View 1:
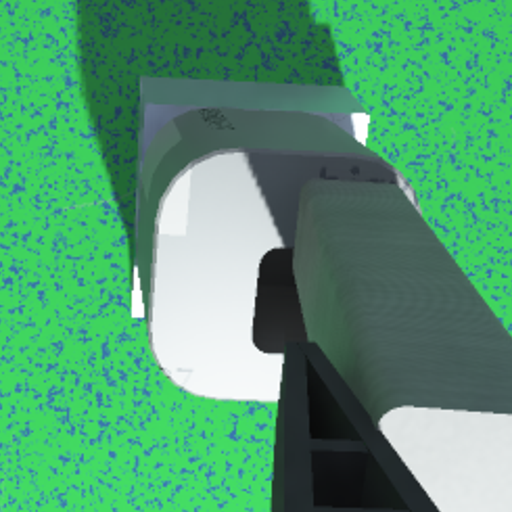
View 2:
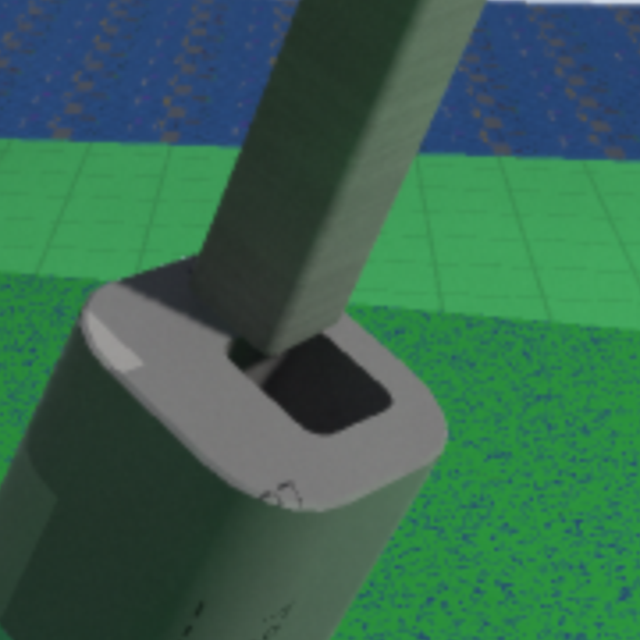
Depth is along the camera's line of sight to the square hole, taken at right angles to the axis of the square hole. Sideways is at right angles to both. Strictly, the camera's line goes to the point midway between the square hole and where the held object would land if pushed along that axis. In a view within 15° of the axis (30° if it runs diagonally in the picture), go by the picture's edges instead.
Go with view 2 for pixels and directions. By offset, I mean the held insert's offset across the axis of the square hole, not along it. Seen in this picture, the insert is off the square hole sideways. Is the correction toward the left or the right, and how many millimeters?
Toward the right, 9.4 mm
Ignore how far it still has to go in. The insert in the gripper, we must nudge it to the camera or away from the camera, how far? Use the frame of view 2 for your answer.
To the camera, 8.9 mm.
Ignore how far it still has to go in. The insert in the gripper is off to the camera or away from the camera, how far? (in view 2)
Away from the camera, 8.9 mm.
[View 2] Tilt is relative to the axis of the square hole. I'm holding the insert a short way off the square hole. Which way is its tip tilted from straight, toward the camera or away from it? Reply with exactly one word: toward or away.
away
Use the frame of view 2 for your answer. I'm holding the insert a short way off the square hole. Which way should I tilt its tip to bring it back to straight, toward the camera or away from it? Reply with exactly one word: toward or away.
toward
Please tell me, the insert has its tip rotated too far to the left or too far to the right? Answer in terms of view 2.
Too far to the right.
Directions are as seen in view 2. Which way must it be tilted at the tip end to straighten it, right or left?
left
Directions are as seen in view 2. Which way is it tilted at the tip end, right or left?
right
